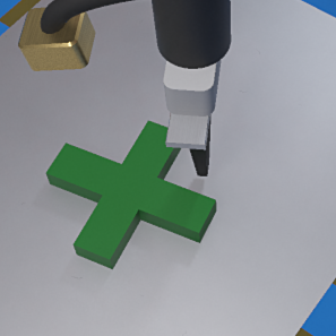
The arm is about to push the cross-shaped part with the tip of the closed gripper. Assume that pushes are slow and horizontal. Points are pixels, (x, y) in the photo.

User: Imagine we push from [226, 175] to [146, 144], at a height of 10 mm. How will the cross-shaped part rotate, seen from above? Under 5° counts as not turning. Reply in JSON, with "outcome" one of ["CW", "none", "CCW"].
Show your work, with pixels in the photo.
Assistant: In the photo, it goes mostly left.
The center of mass is at [131, 191].
The push's line passes above the center of mass.
Pushing left, above the center of mass, turns it counterclockwise.
Answer: {"outcome": "CCW"}
